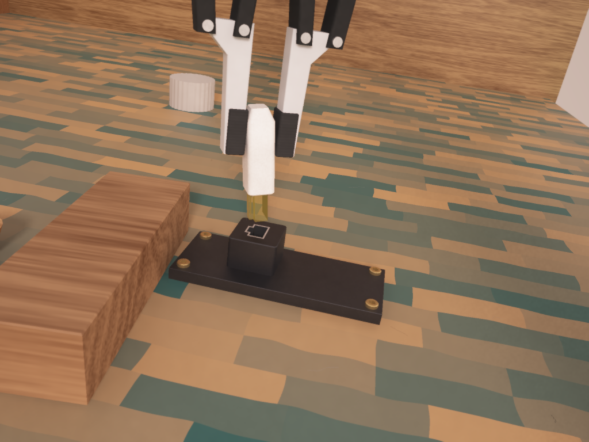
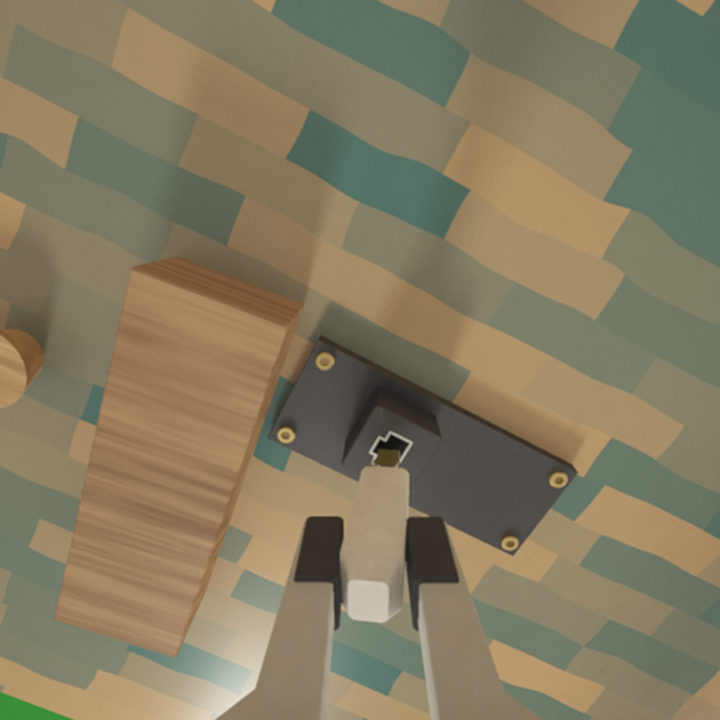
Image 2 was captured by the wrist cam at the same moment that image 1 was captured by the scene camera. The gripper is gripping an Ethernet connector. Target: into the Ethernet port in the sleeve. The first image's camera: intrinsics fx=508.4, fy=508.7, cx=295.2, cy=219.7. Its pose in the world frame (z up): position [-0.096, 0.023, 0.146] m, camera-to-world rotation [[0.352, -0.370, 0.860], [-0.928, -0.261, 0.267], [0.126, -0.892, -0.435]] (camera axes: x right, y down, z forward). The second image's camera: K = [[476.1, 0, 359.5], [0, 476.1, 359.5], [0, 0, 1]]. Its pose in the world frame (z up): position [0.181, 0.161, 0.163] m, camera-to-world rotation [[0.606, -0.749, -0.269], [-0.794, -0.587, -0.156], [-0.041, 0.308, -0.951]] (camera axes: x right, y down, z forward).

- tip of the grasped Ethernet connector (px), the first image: (258, 217)
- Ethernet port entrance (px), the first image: (258, 231)
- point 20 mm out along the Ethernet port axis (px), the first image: (262, 196)
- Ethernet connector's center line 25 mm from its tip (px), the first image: (258, 170)
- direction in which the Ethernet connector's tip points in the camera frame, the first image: [-0.03, 0.91, 0.42]
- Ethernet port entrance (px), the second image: (391, 453)
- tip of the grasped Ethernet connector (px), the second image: (389, 466)
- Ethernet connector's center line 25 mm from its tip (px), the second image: (382, 511)
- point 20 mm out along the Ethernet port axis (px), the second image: (392, 487)
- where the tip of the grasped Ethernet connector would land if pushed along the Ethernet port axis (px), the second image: (388, 453)
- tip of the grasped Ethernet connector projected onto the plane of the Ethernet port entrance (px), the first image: (257, 231)
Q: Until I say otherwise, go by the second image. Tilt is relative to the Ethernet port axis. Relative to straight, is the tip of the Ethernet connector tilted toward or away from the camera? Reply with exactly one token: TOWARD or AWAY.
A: AWAY
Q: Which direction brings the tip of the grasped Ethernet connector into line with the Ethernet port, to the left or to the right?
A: right
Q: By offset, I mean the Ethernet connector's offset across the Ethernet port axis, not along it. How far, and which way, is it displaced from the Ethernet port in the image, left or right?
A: 0.9 mm left
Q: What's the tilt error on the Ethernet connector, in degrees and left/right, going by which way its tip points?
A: 5° right
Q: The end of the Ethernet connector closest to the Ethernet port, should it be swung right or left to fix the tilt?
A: It should be swung left.
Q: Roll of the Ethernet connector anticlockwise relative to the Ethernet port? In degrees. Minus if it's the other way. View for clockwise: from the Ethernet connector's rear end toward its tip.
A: 28
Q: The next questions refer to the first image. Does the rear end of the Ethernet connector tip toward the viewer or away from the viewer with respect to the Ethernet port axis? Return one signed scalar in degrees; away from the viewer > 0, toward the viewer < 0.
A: 1
